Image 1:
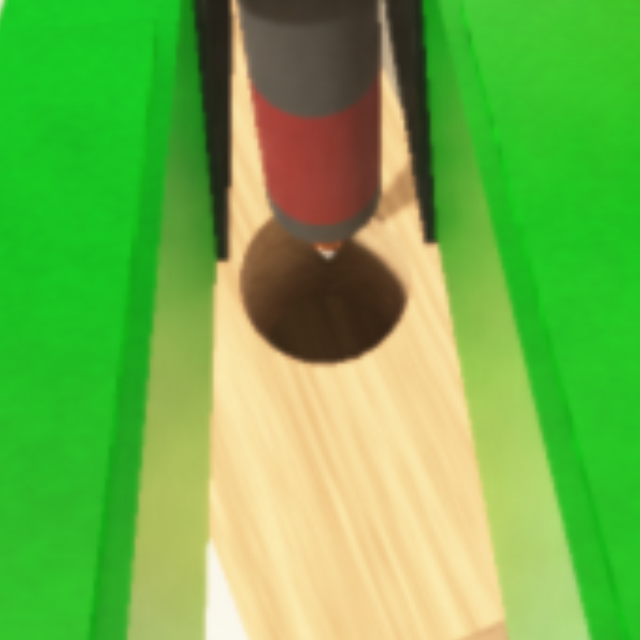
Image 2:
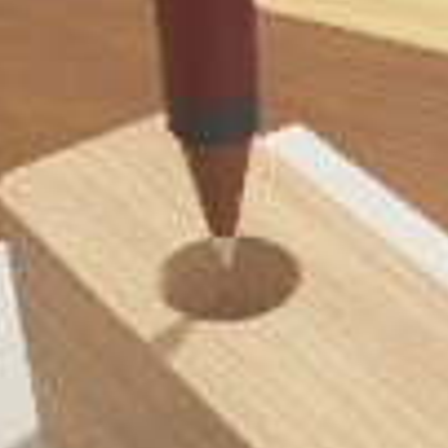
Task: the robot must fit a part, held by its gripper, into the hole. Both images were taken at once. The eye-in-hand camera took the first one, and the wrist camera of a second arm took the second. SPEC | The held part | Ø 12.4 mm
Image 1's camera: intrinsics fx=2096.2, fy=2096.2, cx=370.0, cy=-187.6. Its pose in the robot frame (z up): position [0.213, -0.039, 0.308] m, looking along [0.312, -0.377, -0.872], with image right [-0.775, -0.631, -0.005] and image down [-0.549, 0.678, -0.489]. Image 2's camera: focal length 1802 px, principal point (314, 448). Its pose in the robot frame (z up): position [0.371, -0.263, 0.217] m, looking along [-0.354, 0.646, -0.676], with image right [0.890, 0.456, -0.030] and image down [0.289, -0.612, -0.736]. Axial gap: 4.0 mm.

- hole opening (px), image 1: (325, 279)
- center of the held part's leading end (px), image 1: (328, 251)
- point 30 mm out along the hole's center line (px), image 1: (318, 194)
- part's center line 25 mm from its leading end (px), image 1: (323, 181)
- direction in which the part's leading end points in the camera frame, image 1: [0.01, 0.48, 0.88]
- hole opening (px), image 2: (228, 277)
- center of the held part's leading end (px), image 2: (226, 264)
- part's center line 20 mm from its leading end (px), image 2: (216, 139)
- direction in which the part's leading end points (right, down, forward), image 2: [0.03, 0.74, 0.67]
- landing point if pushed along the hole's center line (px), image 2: (227, 287)
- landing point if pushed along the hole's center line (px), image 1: (329, 261)

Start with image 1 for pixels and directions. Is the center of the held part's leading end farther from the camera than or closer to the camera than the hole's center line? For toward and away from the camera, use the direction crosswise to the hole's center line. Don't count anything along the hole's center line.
farther

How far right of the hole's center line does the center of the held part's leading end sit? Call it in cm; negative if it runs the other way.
0.07

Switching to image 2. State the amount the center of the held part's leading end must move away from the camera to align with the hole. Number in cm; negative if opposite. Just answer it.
0.22

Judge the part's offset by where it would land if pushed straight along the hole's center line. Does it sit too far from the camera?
No.
